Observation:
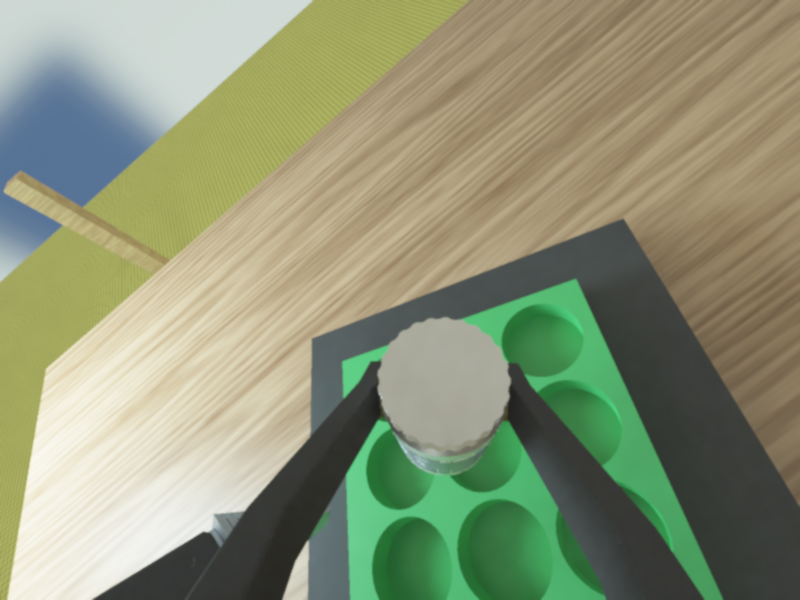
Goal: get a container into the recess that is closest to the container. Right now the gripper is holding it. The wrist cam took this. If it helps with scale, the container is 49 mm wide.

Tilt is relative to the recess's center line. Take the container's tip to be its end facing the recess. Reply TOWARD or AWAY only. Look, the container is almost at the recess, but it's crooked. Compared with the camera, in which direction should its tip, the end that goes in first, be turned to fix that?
TOWARD
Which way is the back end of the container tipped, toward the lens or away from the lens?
Toward the lens
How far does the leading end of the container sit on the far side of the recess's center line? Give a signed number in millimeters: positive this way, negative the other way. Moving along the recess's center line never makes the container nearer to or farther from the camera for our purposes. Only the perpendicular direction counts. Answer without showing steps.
+7.1
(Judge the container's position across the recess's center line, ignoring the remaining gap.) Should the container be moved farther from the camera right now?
No
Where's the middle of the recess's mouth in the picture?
[479, 446]
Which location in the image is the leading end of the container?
[443, 426]
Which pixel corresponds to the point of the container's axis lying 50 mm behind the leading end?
[443, 402]
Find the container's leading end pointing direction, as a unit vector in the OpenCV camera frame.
[0.08, 0.49, 0.87]
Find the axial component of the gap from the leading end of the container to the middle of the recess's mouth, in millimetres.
42.2 mm
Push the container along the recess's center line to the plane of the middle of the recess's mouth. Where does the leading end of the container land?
[469, 441]
